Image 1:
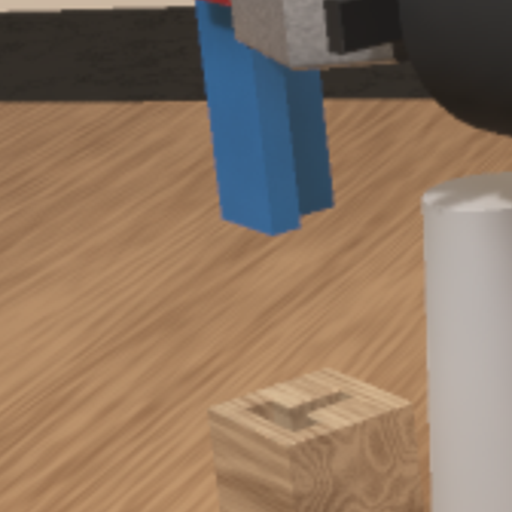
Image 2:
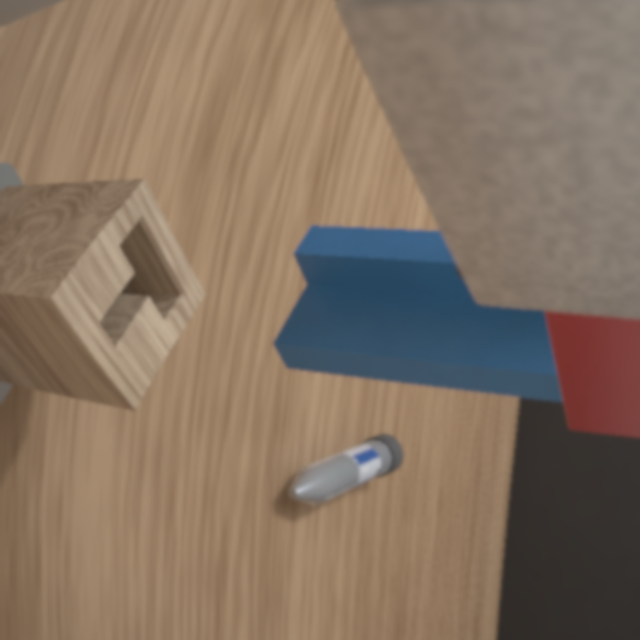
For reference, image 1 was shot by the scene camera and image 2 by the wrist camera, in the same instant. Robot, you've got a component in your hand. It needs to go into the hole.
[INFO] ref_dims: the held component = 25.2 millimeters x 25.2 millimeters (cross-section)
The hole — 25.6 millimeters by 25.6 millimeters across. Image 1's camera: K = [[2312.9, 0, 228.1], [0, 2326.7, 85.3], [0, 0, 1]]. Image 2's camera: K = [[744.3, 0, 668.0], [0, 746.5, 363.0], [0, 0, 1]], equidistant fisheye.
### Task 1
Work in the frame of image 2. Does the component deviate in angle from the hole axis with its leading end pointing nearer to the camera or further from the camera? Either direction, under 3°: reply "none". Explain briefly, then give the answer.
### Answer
If it were straight, the component would be seen about 57° from end-on
It's seen about 57° from end-on
Its back end leans 57 - 57 = 0°
Answer: none
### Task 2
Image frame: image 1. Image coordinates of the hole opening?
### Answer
(308, 404)
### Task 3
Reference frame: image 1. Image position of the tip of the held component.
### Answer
(287, 215)
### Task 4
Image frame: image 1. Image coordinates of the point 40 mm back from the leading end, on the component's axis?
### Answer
(270, 67)
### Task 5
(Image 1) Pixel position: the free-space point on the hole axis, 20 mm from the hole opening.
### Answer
(300, 333)
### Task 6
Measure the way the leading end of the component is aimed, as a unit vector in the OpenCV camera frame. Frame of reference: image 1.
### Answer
[0.12, 0.97, 0.22]
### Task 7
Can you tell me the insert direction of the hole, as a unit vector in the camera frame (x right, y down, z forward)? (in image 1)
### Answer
[0.12, 0.97, 0.22]
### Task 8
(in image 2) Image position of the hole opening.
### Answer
(136, 295)
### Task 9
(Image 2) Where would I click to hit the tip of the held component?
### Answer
(305, 310)
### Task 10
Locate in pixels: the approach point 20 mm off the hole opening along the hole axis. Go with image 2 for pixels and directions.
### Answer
(193, 300)
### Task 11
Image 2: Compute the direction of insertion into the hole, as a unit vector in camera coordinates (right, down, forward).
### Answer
[-0.99, -0.10, 0.08]
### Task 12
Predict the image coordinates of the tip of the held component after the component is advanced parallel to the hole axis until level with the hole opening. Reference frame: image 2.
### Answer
(136, 295)
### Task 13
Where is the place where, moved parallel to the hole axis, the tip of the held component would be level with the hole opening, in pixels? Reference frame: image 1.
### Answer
(308, 404)
